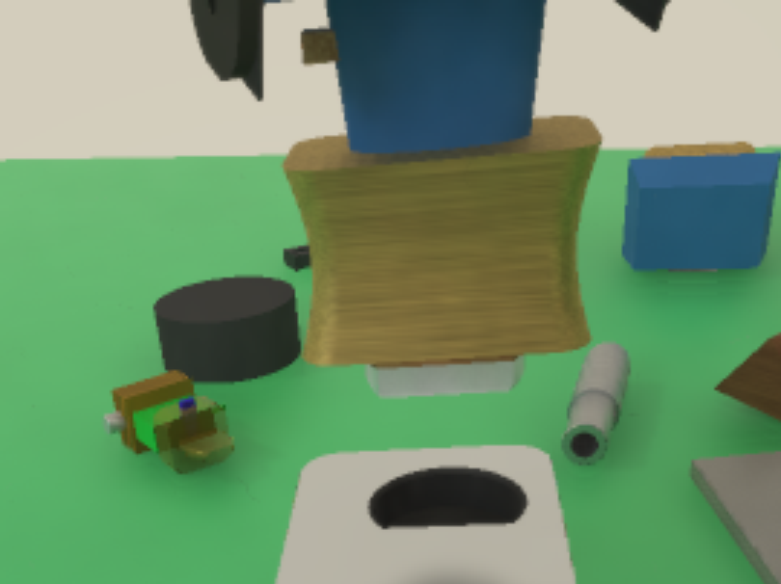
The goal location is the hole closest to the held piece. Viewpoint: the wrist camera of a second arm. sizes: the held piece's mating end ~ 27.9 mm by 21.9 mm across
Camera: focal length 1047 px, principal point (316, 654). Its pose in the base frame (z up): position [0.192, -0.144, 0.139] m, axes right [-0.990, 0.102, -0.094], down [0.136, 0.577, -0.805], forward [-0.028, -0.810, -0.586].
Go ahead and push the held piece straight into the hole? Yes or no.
Yes. It's lined up and straight, so slide it straight in.
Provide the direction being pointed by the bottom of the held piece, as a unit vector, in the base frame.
[0.00, 0.00, -1.00]
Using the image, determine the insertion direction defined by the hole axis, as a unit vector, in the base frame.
[0.00, 0.00, -1.00]
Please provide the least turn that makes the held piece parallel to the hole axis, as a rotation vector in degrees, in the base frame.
[0, 0, 0]
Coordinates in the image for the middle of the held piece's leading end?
(445, 378)
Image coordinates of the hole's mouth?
(446, 502)
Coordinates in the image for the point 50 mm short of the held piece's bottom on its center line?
(437, 57)
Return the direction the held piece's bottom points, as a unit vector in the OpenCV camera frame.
[0.10, 0.81, 0.58]
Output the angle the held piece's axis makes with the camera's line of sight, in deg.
68°
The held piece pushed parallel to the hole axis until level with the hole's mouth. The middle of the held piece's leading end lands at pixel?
(448, 502)
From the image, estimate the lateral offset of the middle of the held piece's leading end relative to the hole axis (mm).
0.2 mm
